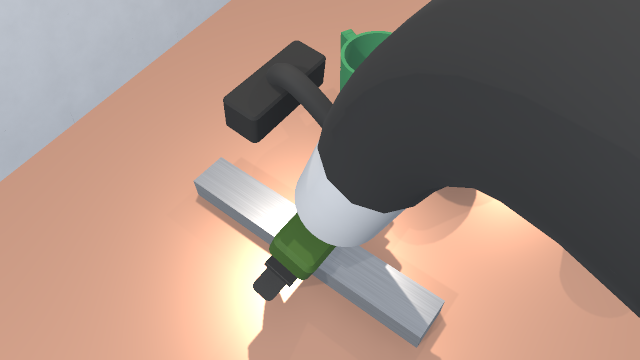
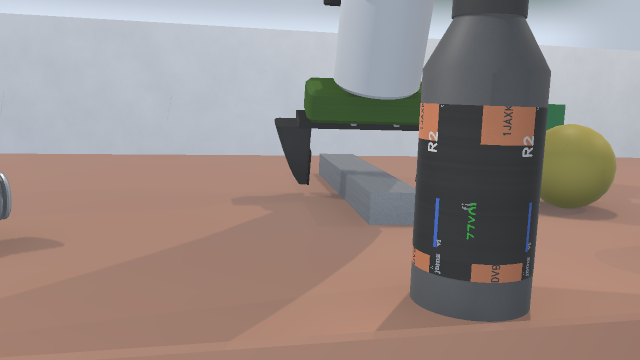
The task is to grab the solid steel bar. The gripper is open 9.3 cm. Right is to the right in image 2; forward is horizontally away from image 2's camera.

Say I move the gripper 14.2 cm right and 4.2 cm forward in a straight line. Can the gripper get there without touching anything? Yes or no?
No
